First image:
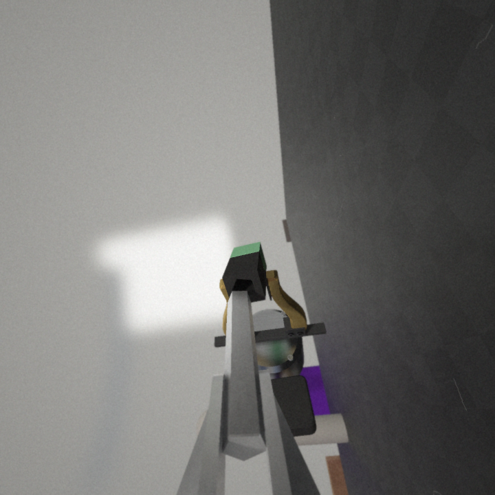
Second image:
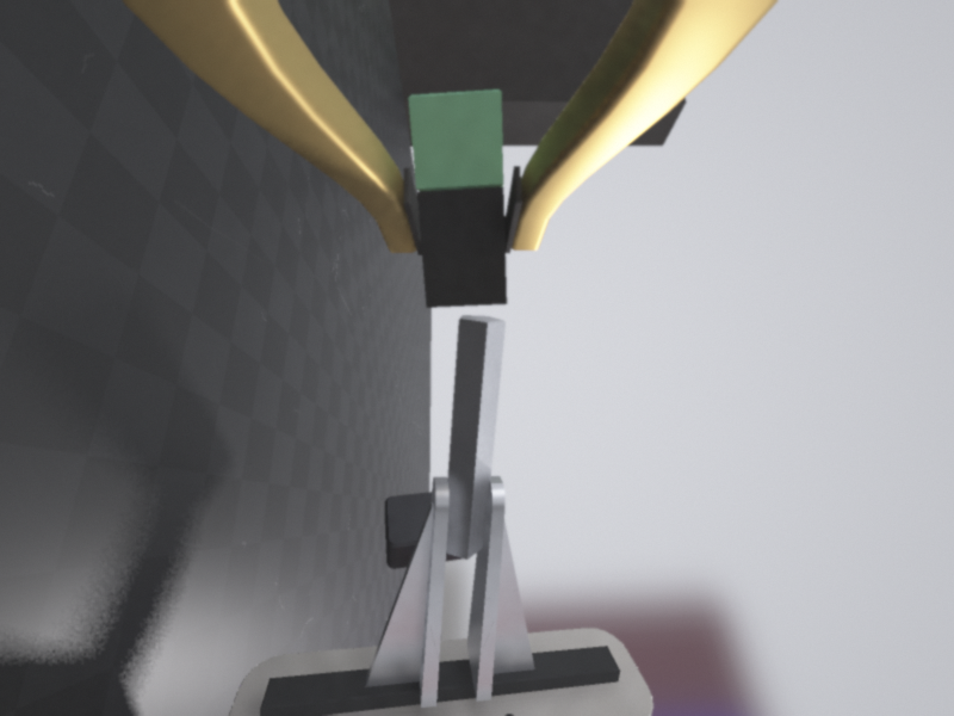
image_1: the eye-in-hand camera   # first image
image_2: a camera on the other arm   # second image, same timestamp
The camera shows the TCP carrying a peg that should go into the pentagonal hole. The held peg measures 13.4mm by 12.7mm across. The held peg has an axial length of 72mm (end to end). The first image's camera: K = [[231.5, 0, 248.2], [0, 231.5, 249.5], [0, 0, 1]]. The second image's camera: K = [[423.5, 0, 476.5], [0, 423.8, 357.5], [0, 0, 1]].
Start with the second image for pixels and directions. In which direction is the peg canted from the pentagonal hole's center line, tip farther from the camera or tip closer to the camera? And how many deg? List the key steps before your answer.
Tip at (480, 318)
50 mm back along its center line: (467, 482)
If it were straight, that would be at (488, 477)
The difference has a component of 5.3 px closer to the camera
At about 1.84 px/mm, that's 5.3 / 1.84 = 2.9 mm
Its back end leans asin(2.9 / 50) = 3° that way, so its tip points farther from the camera
So: Farther, 3 degrees
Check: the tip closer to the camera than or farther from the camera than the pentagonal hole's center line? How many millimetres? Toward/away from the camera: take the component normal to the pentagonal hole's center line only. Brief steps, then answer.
The second image: tip at (480, 318), pentagonal hole at (468, 300)
The first image: tip at (239, 299), pentagonal hole at (244, 288)
Let g be the gap along the axis, d the offset away from the second image's camera, and s the offset to the right in the second image
s ≈ 3.0 mm
In the second image it looks 5.2 mm out along the axis: 0.99 g - 0.15 d = 5.2
In the first image it looks 6.2 mm out along the axis: 0.52 g - 0.79 d + 0.33 s = 6.2
Solving: g = 4.7 mm, d = -3.5 mm
So: Closer, 3.5 mm
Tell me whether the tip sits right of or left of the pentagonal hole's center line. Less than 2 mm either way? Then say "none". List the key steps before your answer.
Tip at (480, 318), pentagonal hole at (468, 300)
Gap along the axis ≈ 4.7 mm
Pushed straight in, it lands at (479, 301)
Its miss has a component of 11.0 px right
Scale that way ≈ 3.62 px/mm
Offset = 11.0 / 3.62 = 3.0 mm
So: Right
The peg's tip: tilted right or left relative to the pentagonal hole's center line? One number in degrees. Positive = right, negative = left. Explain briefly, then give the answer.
Tip at (480, 318)
50 mm back along its center line: (467, 482)
If it were straight, that would be at (488, 477)
The difference has a component of 21.1 px left
At about 3.27 px/mm, that's 21.1 / 3.27 = 6.5 mm
Its back end leans asin(6.5 / 50) = 7° that way, so its tip points right
So: 7
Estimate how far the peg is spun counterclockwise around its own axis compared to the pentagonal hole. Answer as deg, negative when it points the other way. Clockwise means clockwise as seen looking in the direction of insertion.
1
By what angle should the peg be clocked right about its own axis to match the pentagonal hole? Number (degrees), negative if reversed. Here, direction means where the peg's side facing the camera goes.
1
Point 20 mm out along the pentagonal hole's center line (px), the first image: (240, 309)
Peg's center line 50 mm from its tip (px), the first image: (242, 377)
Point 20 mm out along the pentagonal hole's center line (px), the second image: (472, 367)
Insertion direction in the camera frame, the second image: [-0.05, -0.96, -0.29]
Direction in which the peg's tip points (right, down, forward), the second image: [0.08, -0.97, -0.23]
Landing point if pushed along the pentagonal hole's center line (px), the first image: (240, 294)
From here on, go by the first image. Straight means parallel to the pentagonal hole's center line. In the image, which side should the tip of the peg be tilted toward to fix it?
Right
